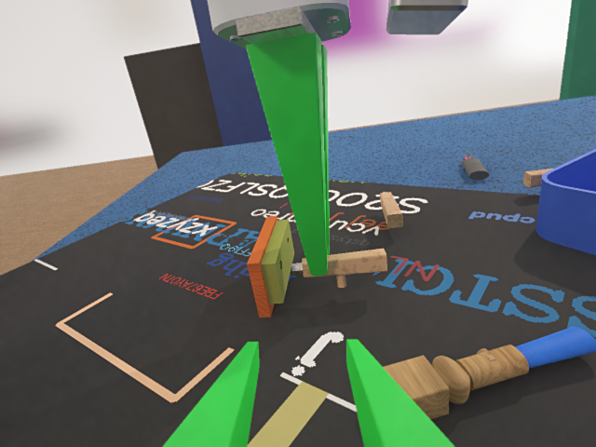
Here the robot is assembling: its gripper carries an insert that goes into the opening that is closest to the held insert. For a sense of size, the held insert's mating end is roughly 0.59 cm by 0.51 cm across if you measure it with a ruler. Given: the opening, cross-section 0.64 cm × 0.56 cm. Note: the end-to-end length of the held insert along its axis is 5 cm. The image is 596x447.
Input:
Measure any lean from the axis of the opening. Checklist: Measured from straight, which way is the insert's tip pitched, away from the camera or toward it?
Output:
The tip is pitched 5° toward the camera.
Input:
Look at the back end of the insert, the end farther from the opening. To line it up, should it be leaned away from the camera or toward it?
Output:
Toward it
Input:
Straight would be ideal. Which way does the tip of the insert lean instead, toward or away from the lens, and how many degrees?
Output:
Toward the lens, 5°
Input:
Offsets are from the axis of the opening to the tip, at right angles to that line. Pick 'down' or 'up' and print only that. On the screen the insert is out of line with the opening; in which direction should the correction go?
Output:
up
